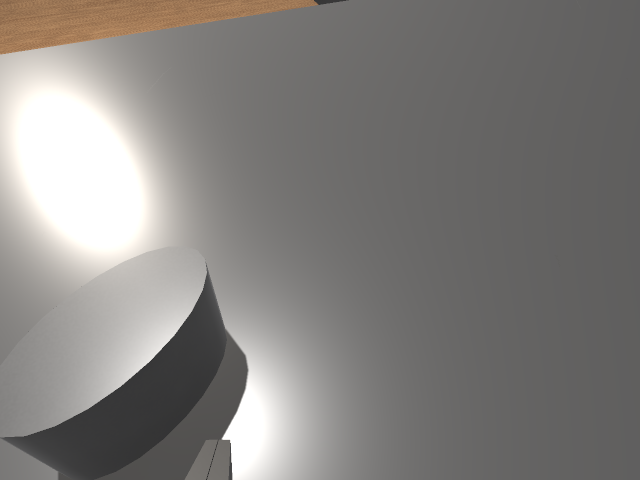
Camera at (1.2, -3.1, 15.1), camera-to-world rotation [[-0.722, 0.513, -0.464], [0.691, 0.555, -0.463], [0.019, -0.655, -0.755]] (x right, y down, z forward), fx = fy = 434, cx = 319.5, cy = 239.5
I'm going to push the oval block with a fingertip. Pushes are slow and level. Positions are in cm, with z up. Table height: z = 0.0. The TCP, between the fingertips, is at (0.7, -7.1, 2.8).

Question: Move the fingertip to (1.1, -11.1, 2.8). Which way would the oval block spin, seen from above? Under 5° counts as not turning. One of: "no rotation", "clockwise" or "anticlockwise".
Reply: no rotation

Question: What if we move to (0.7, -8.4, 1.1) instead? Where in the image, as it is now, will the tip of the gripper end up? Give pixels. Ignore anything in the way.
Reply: (203, 435)

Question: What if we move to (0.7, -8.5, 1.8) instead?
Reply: (197, 425)
